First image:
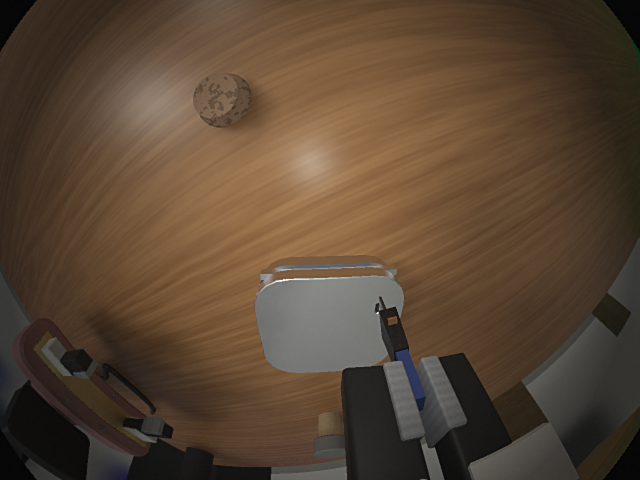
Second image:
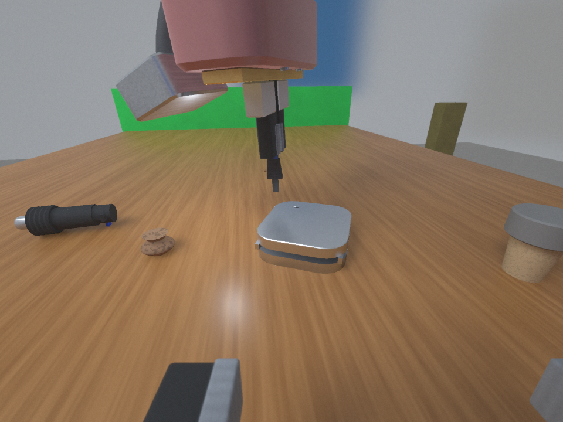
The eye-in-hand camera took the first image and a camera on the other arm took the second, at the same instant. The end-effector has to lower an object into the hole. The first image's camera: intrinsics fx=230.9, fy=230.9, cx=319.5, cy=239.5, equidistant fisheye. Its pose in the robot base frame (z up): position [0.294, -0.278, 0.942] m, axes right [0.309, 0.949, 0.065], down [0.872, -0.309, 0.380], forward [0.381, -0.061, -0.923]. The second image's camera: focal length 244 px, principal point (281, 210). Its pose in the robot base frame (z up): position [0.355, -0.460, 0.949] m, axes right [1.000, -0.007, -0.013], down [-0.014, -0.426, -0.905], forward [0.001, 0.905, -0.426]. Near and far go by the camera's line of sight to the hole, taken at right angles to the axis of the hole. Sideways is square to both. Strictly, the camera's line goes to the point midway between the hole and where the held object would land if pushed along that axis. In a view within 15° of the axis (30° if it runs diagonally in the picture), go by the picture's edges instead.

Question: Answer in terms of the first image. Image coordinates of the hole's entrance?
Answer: (377, 308)
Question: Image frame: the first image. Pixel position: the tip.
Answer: (380, 301)
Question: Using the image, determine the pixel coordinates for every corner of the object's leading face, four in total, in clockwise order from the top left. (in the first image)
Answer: (378, 296), (381, 295), (382, 306), (379, 307)
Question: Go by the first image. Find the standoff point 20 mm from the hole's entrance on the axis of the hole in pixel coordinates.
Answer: (390, 339)
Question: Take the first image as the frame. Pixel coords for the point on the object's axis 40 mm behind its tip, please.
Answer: (413, 394)
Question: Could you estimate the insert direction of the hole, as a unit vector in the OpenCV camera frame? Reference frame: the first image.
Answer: [-0.06, -0.38, 0.92]
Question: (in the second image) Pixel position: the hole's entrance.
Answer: (295, 207)
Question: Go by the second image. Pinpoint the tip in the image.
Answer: (276, 191)
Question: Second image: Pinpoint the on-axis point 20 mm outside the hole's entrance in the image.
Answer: (295, 185)
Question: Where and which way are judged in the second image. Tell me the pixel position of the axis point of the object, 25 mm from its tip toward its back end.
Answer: (273, 162)
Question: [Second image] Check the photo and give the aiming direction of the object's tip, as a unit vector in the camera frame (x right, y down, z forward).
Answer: [0.07, 0.88, 0.47]
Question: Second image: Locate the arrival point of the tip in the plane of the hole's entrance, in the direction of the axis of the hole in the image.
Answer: (276, 207)
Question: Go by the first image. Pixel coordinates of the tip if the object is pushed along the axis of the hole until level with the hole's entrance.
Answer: (370, 281)
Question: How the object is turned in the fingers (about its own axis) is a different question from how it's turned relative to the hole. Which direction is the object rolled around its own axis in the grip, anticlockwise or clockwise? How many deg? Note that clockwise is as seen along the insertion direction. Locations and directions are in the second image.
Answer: Unclear from this view: probably between 7 degrees clockwise and 21 degrees anticlockwise. A closer look or another angle would help.
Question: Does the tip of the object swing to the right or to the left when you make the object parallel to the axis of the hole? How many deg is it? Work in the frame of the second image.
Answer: left, 3 degrees
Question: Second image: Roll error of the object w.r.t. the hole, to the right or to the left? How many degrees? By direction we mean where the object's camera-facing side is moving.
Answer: Unclear from this view: probably between 1 degree left and 27 degrees right. A closer look or another angle would help.
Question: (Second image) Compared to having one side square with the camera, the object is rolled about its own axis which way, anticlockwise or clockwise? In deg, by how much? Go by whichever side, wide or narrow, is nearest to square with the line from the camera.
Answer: Can't tell exactly from this view: probably between 67 degrees clockwise and 6 degrees anticlockwise. I'd look again from closer, or from another side.
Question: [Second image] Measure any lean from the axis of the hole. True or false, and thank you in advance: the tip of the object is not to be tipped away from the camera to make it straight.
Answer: True
